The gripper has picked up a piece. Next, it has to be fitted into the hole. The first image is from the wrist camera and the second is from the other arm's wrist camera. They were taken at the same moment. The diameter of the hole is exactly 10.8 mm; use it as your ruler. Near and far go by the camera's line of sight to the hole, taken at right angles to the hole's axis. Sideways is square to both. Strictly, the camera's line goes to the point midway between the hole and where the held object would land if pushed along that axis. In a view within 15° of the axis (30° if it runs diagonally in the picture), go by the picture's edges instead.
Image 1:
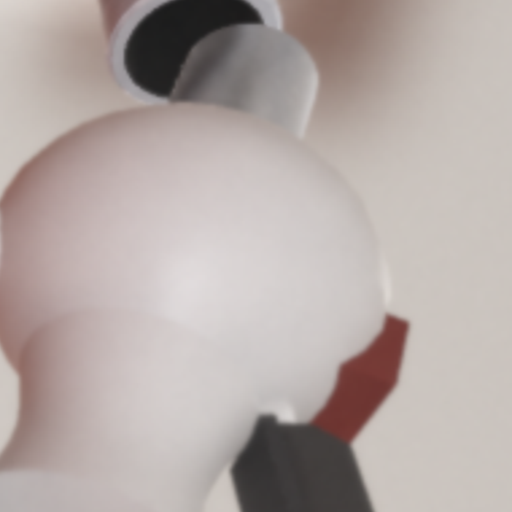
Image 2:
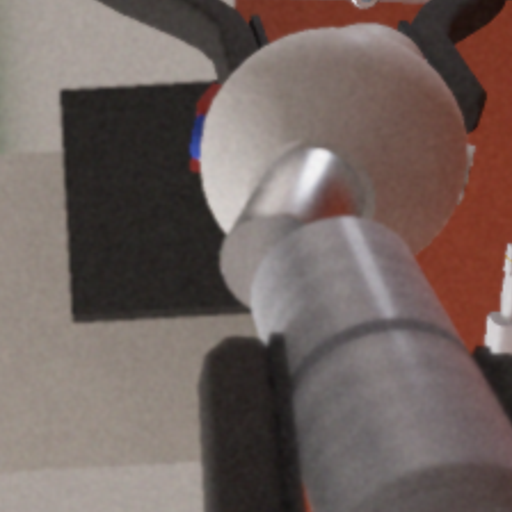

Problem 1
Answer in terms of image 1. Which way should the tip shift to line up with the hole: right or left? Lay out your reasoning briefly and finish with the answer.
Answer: Tip at (249, 77), hole at (193, 47)
Gap along the axis ≈ 3.2 mm
Pushed straight in, it lands at (242, 51)
Its miss has a component of 47.0 px right
Scale that way ≈ 13.02 px/mm
Offset = 47.0 / 13.02 = 3.6 mm
=> left
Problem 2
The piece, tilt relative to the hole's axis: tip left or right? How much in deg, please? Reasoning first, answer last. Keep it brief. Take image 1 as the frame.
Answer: Tip at (249, 77)
30 mm back along its center line: (156, 331)
If it were straight, that would be at (325, 371)
The difference has a component of 153.0 px left
At about 15.6 px/mm, that's 153.0 / 15.6 = 9.8 mm
Its back end leans asin(9.8 / 30) = 19° that way, so its tip points right
=> 19° right
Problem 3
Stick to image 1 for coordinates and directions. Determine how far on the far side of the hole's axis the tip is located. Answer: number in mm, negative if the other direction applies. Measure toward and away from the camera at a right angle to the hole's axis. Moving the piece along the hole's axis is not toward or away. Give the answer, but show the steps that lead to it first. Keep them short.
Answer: Image 1: tip at (249, 77), hole at (193, 47)
Image 2: tip at (277, 267), hole at (332, 288)
Let g be the gap along the axis, d the offset away from image 1's camera, and s the offset to the right in image 1
s ≈ 3.6 mm
In image 1 it looks 3.6 mm out along the axis: 0.66 g + 0.75 d - 0.02 s = 3.6
In image 2 it looks 3.5 mm out along the axis: 0.55 g - 0.44 d + 0.71 s = 3.5
Solving: g = 3.3 mm, d = 2.0 mm
=> 2.0
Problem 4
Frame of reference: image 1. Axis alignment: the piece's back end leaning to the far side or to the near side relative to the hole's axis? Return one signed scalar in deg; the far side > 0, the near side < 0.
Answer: -12
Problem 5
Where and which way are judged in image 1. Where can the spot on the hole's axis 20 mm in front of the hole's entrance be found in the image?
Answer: (233, 224)
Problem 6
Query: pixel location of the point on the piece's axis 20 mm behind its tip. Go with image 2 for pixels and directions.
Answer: (319, 179)
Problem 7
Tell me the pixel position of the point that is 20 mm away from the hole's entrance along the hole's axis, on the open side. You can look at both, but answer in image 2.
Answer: (289, 187)
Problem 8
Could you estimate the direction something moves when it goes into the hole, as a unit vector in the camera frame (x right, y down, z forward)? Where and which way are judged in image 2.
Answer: [0.01, 0.55, -0.84]
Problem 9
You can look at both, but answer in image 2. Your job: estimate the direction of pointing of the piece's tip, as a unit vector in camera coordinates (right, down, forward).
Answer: [-0.37, 0.50, -0.78]
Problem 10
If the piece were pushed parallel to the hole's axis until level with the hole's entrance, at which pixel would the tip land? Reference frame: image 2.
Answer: (284, 286)
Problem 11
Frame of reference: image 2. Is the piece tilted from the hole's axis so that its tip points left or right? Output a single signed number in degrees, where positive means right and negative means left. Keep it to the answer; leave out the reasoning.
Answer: -20
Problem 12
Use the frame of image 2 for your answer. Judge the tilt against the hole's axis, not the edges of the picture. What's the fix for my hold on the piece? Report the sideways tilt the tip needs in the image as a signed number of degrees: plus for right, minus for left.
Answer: 20°
